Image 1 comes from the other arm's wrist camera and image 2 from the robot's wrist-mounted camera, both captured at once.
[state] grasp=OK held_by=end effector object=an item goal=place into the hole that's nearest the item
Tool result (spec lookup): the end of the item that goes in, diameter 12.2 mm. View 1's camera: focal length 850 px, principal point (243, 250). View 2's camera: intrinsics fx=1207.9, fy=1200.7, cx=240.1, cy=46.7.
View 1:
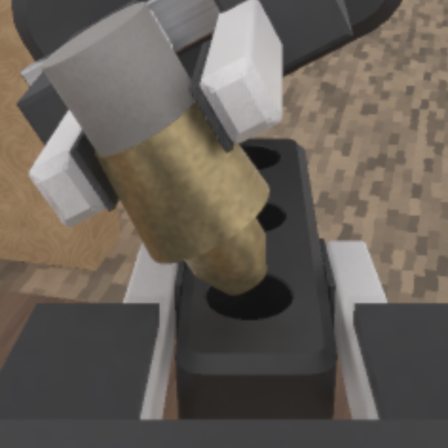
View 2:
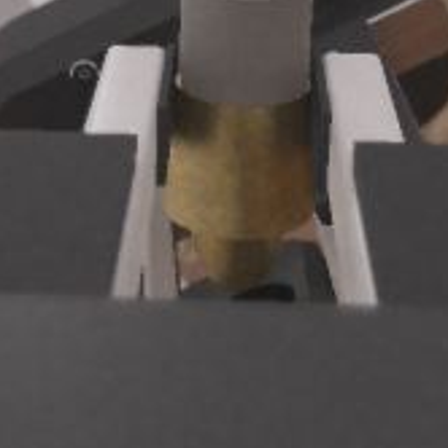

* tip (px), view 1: (245, 279)
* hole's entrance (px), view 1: (249, 294)
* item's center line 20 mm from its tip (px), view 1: (178, 172)
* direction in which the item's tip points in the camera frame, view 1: [0.48, 0.78, 0.41]
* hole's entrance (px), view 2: (248, 314)
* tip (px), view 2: (236, 277)
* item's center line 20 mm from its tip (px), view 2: (241, 142)
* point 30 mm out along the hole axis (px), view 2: (141, 131)
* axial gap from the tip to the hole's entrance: 4.4 mm
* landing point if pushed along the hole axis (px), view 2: (251, 302)
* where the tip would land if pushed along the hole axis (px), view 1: (245, 304)

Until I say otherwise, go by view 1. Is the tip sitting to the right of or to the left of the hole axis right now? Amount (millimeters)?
0.5 mm left

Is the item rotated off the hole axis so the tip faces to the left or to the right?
right

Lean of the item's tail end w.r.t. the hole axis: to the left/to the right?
left

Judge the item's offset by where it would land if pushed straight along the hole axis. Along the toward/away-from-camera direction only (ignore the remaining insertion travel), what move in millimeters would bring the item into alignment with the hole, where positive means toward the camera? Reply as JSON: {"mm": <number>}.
{"mm": -2.7}

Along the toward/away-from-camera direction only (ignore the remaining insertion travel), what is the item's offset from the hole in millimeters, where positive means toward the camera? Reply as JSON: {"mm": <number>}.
{"mm": 2.7}

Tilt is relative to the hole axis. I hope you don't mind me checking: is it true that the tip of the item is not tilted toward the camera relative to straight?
No

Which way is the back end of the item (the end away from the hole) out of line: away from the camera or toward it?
Away from the camera
